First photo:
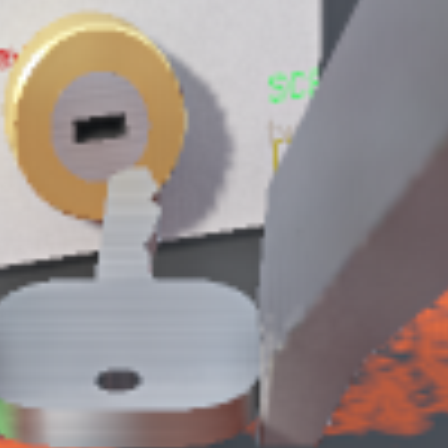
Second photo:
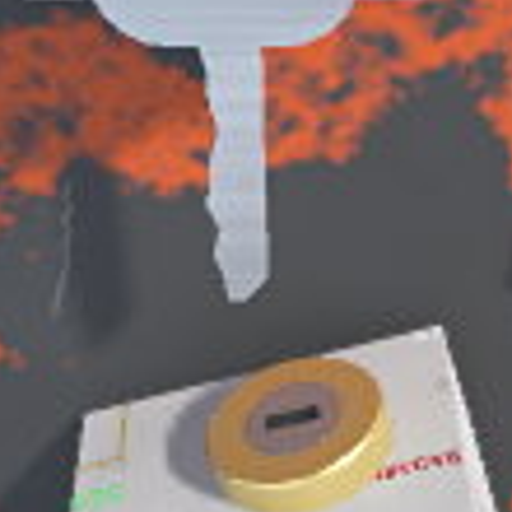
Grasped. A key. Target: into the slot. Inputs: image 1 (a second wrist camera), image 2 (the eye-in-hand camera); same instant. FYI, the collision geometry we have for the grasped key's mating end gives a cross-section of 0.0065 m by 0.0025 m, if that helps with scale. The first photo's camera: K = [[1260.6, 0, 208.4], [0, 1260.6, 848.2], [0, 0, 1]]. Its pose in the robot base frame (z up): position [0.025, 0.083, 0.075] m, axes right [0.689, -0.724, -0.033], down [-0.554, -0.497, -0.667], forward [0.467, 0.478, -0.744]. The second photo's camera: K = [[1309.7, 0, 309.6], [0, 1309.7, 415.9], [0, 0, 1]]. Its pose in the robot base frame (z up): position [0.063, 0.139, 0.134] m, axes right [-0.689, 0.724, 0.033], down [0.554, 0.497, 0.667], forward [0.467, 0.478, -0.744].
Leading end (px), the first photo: (140, 178)
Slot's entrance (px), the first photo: (100, 128)
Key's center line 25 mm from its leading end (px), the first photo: (130, 277)
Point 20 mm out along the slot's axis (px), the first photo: (140, 187)
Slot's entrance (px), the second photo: (292, 417)
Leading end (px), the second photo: (238, 292)
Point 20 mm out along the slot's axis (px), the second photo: (239, 287)
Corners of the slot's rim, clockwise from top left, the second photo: (265, 416), (319, 403), (320, 418), (265, 431)
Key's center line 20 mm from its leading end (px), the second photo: (231, 127)
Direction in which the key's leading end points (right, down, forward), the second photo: [0.00, 0.74, 0.67]
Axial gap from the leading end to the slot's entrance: 20.1 mm
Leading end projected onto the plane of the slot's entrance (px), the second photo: (292, 423)
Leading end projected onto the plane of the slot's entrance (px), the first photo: (99, 119)
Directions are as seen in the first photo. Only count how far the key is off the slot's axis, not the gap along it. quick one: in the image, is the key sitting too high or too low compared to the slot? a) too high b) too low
a
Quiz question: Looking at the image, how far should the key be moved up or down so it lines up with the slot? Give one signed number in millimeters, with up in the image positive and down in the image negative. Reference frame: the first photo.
-1.0 mm
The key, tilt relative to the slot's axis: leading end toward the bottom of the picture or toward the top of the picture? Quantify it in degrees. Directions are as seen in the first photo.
Up, 1°
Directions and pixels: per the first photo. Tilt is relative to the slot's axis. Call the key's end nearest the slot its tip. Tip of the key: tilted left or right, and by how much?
Right by 16°
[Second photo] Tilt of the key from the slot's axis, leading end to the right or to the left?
Left
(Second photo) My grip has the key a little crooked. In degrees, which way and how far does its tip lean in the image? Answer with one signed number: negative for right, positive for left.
16°
